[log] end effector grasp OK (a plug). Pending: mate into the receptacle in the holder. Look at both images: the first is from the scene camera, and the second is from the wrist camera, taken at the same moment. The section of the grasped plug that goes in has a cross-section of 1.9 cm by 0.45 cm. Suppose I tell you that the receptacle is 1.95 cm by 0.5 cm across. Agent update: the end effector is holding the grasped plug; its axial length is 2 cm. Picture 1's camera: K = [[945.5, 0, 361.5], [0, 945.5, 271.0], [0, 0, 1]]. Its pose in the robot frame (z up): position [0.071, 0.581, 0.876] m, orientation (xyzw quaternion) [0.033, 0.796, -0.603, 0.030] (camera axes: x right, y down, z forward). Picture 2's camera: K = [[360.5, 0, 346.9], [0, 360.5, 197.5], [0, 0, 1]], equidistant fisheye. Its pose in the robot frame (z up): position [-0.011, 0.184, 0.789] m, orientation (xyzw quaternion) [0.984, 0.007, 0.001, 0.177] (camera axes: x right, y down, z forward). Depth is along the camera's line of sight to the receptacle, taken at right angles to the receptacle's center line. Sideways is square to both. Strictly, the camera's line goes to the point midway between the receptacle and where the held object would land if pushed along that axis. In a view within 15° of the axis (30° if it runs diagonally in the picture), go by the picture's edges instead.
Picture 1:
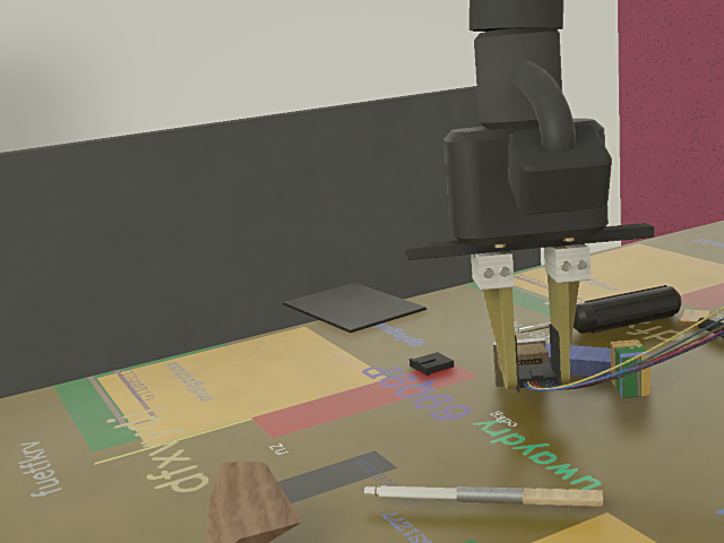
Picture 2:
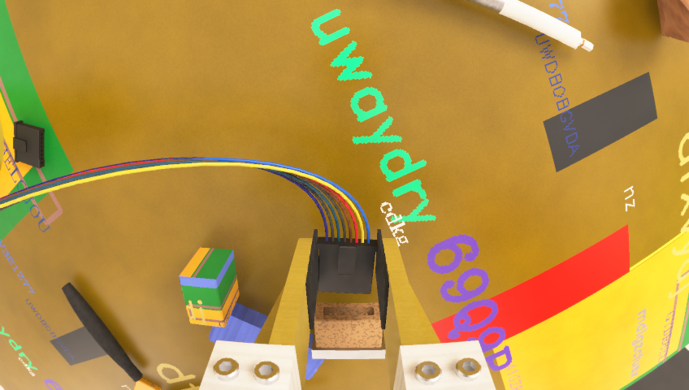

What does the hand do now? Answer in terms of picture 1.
Swing the plug's tail end 3 degrees to the right and 2 degrees further from the camera, pivoting on its leading end. Shift the plug 2 mm to the left and 1 mm further from the camera. Then push it straight in.
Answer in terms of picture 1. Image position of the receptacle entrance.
(525,363)
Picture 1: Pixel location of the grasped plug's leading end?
(532,368)
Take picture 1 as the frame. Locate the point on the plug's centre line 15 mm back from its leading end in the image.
(536,378)
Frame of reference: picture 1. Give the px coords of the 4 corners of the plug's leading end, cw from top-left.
(514,365), (550,362), (550,370), (514,373)
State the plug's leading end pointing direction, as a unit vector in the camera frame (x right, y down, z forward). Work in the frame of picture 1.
[0.03, -0.26, 0.96]
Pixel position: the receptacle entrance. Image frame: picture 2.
(348,311)
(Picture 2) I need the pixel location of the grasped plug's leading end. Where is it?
(344,289)
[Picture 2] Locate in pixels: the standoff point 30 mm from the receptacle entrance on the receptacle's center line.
(348,242)
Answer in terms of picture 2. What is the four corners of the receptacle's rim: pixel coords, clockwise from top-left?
(323,307), (373,307), (374,315), (322,315)
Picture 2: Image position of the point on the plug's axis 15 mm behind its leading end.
(346,254)
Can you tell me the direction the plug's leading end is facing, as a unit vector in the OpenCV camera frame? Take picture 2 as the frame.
[-0.06, 0.93, 0.36]
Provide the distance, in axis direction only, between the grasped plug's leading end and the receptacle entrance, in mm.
11
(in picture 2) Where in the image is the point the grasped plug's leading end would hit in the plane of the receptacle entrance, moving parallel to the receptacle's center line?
(344,314)
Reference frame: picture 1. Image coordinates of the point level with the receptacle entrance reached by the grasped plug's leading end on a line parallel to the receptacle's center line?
(528,360)
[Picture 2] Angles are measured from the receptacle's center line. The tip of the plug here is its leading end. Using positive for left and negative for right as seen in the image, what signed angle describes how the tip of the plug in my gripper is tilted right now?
3°
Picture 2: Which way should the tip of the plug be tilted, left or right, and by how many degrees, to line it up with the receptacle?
Right, 3 degrees
